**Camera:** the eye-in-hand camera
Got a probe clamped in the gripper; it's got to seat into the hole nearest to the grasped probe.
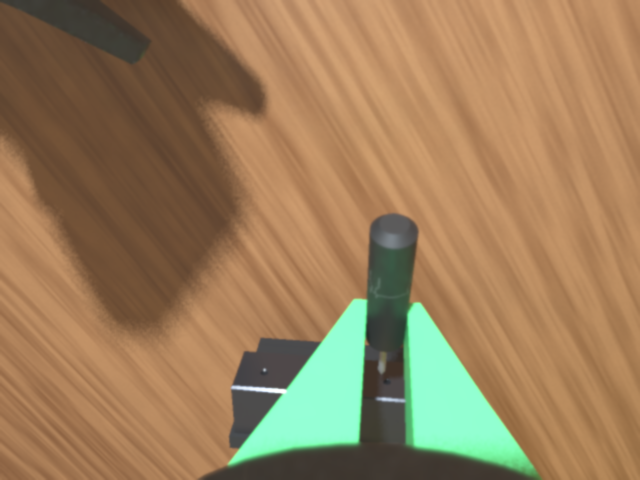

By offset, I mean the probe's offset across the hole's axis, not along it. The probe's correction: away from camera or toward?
Away from the camera.
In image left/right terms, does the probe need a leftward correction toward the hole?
No
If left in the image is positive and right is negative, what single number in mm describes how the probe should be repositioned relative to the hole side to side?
-1.7 mm
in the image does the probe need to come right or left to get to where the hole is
right
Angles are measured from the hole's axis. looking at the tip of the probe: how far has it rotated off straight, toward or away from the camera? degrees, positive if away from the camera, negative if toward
+19.3°
